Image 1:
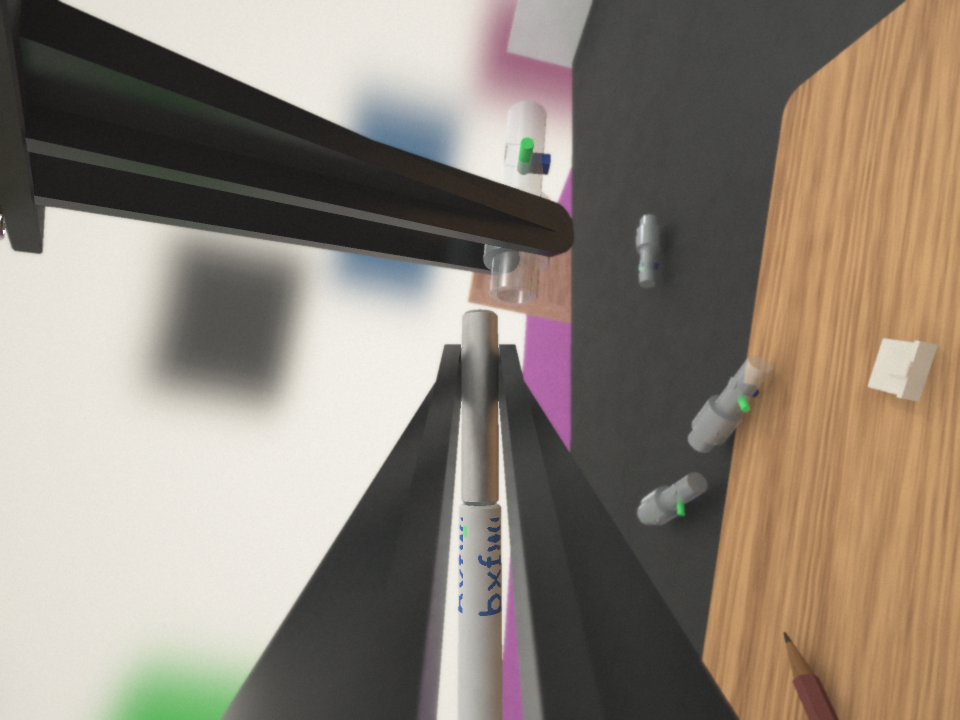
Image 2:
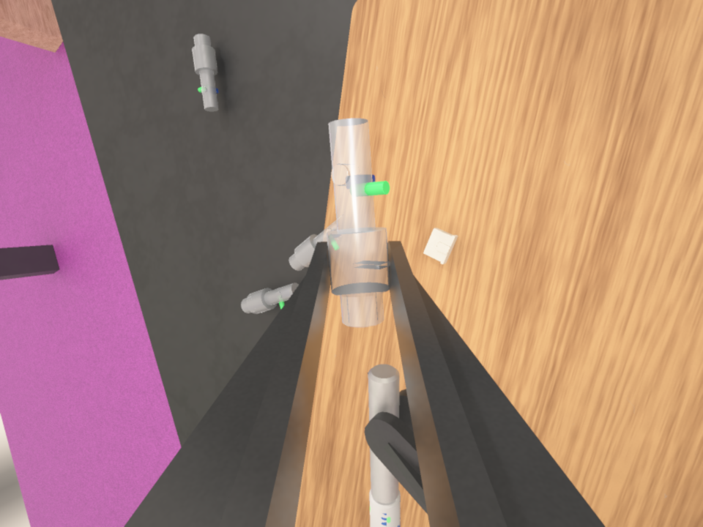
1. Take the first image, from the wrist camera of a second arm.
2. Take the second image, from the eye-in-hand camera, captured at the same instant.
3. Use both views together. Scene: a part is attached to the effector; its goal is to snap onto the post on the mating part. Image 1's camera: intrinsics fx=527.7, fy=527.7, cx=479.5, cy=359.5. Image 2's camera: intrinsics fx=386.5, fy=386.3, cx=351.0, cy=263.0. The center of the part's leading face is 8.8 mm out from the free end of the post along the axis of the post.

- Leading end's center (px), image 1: (513, 296)
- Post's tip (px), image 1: (480, 312)
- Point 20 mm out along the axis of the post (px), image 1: (480, 241)
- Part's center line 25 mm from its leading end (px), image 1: (519, 222)
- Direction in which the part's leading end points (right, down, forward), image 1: [-0.09, 0.96, -0.28]
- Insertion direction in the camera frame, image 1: [0.00, 0.99, -0.16]
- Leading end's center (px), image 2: (363, 320)
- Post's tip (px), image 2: (383, 371)
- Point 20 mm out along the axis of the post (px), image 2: (383, 312)
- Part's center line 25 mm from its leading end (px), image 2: (357, 249)
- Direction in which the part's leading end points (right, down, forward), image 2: [0.08, 0.98, 0.17]
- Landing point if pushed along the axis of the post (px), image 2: (363, 343)
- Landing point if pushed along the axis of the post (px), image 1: (513, 325)
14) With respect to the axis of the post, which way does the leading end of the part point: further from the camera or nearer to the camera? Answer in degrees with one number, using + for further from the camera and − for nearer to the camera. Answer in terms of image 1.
-7
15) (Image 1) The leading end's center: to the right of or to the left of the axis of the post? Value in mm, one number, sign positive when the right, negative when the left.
+10
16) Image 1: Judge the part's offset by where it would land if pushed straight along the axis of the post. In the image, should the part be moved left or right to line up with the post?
Left
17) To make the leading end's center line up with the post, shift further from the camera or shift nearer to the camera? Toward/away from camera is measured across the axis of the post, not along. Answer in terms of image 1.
Nearer
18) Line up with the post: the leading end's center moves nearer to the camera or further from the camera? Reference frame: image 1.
Nearer
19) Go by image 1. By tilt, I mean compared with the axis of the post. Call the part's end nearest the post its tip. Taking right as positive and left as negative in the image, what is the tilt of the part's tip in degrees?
-5°
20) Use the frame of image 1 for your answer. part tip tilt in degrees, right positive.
-5
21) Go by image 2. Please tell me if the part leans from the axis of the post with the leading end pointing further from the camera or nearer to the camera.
Nearer
